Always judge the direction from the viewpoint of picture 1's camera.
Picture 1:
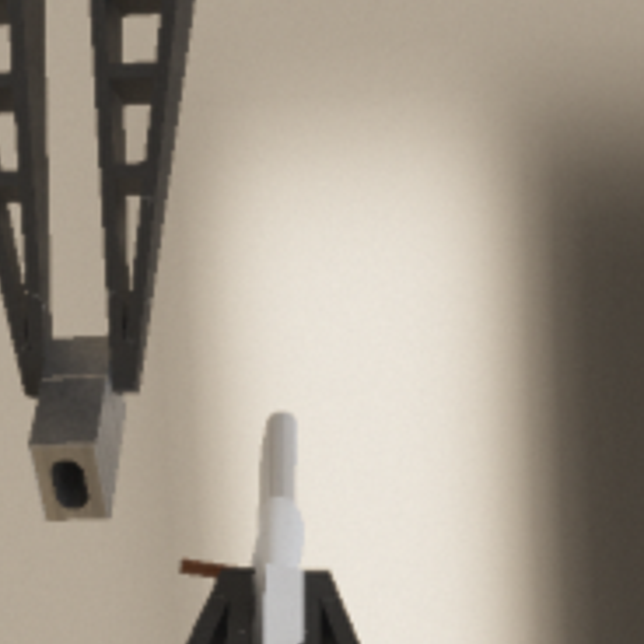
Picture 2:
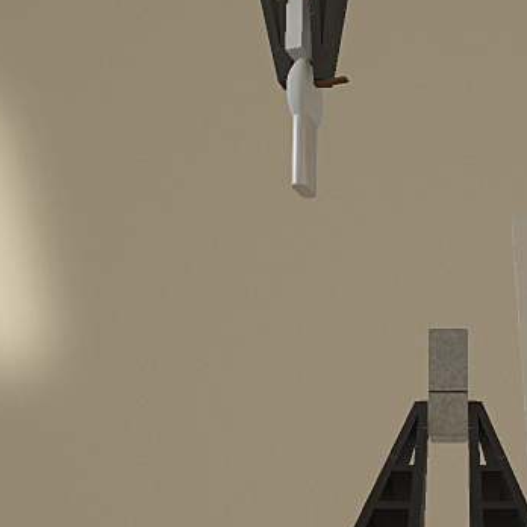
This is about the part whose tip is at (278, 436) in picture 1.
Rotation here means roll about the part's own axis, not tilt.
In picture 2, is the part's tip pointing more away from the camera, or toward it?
Toward
